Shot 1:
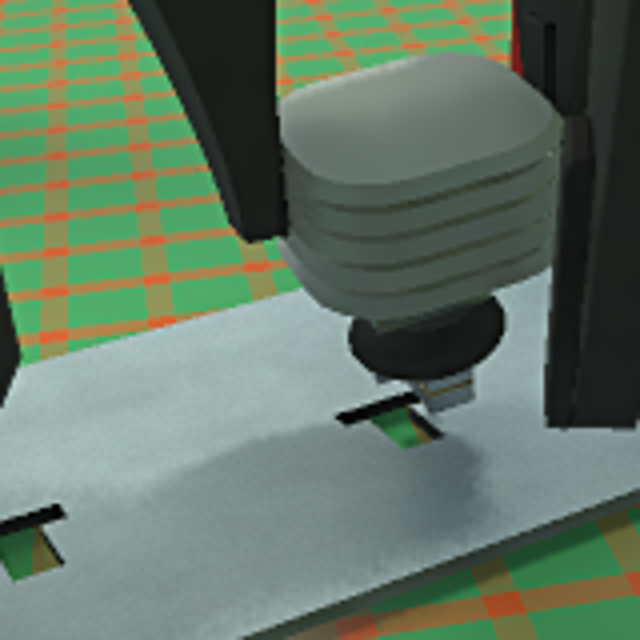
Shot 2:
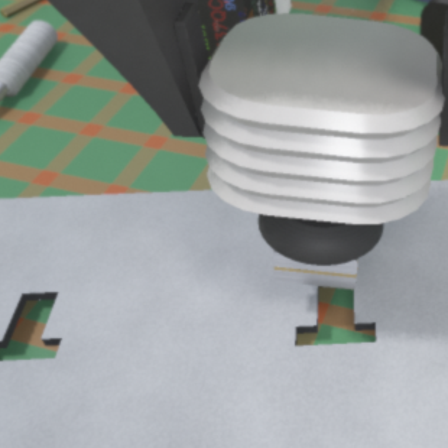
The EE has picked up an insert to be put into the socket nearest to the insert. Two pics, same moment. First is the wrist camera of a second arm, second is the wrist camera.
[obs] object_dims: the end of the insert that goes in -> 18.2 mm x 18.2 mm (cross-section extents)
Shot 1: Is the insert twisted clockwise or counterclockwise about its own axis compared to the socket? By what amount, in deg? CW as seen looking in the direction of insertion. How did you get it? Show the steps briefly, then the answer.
Across its bottom, its midline runs from [387, 397] to [475, 367]
Matched to the socket, that would run from [390, 399] to [472, 365]
So it's rolled about 6° clockwise
Answer: Clockwise, 6°
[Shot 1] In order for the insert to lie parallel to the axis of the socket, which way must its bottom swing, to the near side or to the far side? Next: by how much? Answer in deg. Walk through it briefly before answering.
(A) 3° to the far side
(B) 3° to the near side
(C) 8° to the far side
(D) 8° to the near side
Bottom at [432, 382]
50 mm back along its center line: [409, 127]
If it were straight, that would be at [419, 109]
The difference has a component of 14.6 px to the near side
At about 2.06 px/mm, that's 14.6 / 2.06 = 7.1 mm
Its top leans asin(7.1 / 50) = 8° that way, so its bottom points to the far side
Answer: D
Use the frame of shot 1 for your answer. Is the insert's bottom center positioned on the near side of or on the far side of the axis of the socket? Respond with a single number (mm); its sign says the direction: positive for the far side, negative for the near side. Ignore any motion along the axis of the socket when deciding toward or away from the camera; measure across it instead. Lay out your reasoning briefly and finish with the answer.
Shot 1: bottom at [432, 382], socket at [400, 421]
Shot 2: bottom at [319, 258], socket at [335, 309]
Let g be the gap along the axis, d the offset away from shot 1's camera, and s the offset to the right in shot 1
s ≈ 6.2 mm
In shot 1 it looks 6.7 mm out along the axis: 0.87 g + 0.5 d - 0.01 s = 6.7
In shot 2 it looks 12.1 mm out along the axis: 0.57 g - 0.69 d + 0.45 s = 12.1
Solving: g = 10.5 mm, d = -4.8 mm
Answer: -4.8
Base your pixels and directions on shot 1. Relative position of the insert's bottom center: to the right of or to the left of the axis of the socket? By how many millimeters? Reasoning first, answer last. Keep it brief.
Bottom at [432, 382], socket at [400, 421]
Gap along the axis ≈ 10.6 mm
Pushed straight in, it lands at [434, 433]
Its miss has a component of 33.5 px right
Scale that way ≈ 5.43 px/mm
Offset = 33.5 / 5.43 = 6.2 mm
Answer: Right, 6.2 mm
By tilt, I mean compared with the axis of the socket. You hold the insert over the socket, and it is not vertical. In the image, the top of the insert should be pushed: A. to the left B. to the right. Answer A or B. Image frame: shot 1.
B
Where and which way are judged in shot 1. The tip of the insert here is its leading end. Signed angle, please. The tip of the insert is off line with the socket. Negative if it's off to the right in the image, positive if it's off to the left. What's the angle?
-2°
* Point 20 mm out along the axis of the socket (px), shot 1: [394, 324]
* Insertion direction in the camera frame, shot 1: [0.05, 0.84, 0.53]
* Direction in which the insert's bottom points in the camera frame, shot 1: [0.08, 0.76, 0.65]
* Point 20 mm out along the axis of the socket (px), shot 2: [330, 256]
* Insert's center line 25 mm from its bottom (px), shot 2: [323, 174]
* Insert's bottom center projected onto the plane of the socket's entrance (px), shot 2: [323, 286]
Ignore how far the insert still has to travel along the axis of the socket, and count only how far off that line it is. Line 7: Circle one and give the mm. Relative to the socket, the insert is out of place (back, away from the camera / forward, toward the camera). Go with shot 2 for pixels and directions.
Back, away from the camera, 7.4 mm
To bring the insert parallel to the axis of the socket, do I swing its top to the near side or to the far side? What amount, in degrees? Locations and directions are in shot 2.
Near side, 6°
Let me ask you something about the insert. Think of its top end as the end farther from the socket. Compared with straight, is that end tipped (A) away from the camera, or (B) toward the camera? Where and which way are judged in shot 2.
A
